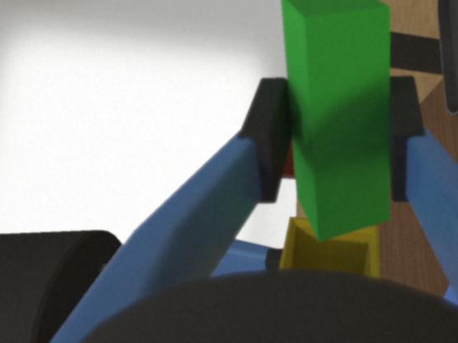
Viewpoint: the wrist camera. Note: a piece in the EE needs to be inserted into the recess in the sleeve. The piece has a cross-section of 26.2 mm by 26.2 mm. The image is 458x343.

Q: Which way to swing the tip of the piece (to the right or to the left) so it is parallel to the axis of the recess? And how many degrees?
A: 8 deg left
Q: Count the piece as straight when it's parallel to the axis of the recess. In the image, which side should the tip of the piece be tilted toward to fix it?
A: Left
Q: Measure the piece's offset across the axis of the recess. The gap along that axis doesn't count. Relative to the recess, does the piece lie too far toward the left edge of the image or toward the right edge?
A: It lies too far toward the right edge.
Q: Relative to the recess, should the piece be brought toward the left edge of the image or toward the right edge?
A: It should be brought toward the left edge.
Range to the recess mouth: 22.2 cm
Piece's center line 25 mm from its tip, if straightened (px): (349, 150)
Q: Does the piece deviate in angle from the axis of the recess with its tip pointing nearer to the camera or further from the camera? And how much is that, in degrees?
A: 1 deg further
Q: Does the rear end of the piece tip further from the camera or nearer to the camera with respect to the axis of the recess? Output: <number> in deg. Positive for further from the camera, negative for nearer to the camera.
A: -1
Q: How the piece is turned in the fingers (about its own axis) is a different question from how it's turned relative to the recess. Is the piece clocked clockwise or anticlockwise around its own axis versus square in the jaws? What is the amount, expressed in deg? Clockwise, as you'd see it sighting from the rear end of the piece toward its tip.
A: 23 deg anticlockwise
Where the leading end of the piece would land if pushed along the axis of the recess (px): (333, 268)
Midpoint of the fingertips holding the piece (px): (338, 107)
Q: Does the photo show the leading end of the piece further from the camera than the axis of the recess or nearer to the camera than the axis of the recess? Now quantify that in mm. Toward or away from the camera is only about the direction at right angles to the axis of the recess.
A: 7 mm nearer
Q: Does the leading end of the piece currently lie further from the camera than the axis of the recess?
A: No
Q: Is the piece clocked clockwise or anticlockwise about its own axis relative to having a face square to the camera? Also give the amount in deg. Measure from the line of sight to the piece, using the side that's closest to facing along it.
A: 19 deg anticlockwise
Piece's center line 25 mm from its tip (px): (339, 150)
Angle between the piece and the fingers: 92 deg
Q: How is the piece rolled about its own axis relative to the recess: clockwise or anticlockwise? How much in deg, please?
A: 23 deg anticlockwise
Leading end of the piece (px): (341, 208)
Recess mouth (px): (331, 253)
